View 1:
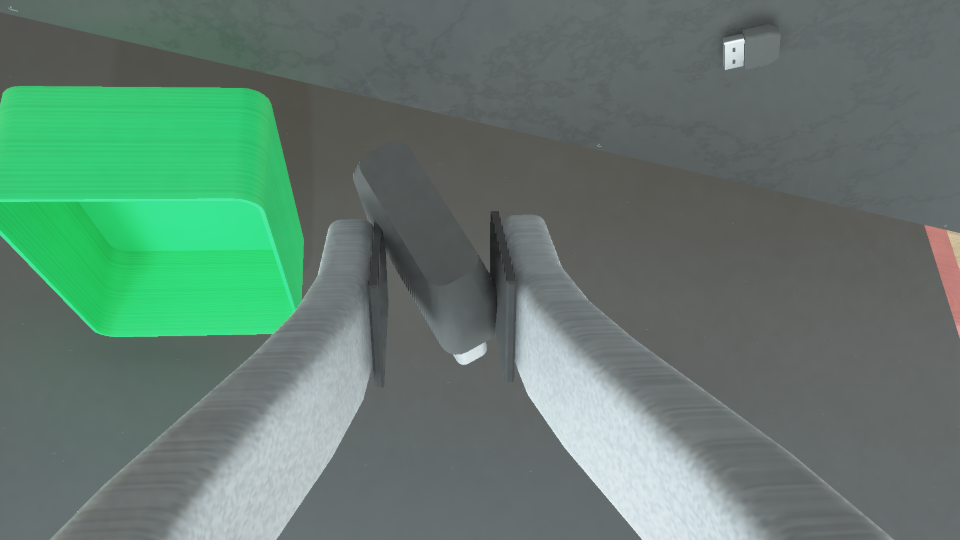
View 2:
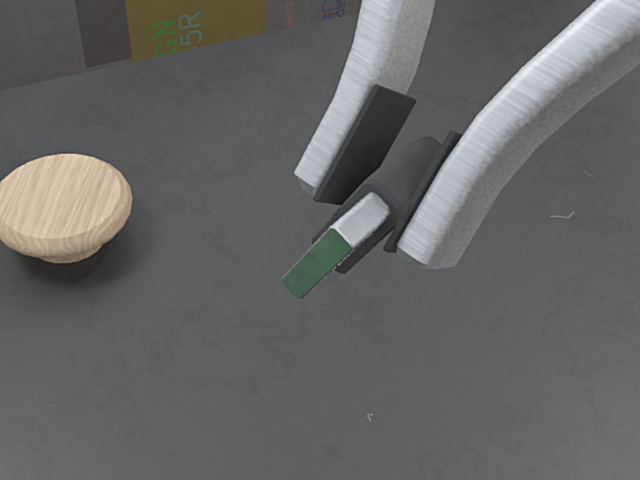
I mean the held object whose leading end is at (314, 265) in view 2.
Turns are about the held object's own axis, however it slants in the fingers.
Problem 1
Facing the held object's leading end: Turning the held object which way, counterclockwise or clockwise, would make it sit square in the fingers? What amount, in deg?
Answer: counterclockwise, 26.6°
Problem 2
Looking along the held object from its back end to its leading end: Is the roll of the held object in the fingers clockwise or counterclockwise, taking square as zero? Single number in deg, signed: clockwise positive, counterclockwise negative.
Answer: -26.6
